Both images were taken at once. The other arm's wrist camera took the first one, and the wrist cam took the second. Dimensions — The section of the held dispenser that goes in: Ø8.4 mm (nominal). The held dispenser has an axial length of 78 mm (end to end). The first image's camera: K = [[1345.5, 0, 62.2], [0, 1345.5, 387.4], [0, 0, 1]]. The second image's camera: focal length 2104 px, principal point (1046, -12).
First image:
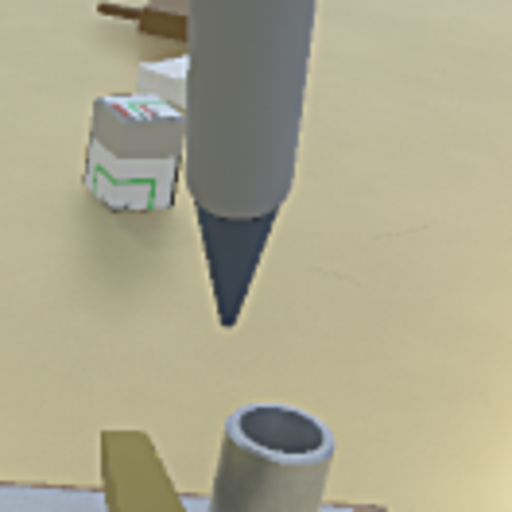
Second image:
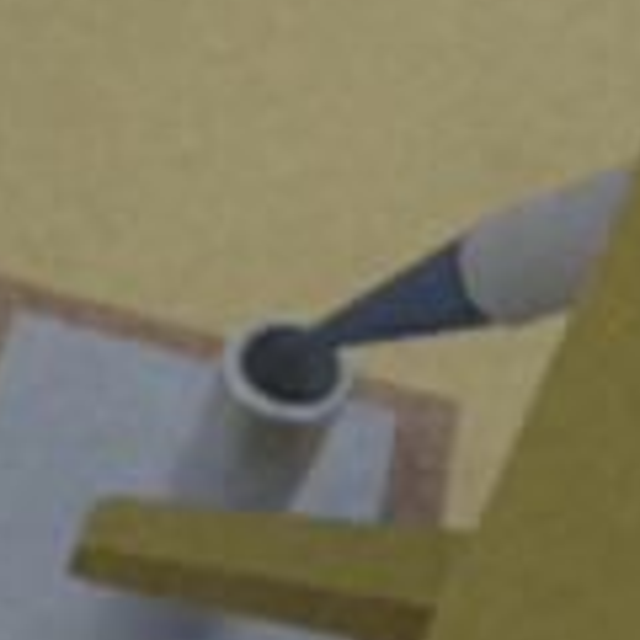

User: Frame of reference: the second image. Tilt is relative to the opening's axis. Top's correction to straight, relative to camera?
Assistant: 8° away from the camera.
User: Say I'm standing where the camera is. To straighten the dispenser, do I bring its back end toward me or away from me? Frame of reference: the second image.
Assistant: Away
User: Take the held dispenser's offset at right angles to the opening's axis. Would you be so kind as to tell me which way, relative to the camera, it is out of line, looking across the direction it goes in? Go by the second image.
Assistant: Toward the camera
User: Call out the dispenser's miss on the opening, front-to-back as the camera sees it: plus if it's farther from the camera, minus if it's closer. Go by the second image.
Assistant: -7.8 mm
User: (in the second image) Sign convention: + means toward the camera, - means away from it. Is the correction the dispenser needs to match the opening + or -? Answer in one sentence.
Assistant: The correction is -.
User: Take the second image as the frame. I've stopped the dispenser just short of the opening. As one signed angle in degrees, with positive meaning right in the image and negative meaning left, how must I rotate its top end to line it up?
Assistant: -30°
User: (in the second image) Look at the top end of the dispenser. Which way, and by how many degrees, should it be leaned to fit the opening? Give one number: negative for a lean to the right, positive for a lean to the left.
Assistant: +30°
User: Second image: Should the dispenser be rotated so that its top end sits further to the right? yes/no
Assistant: no
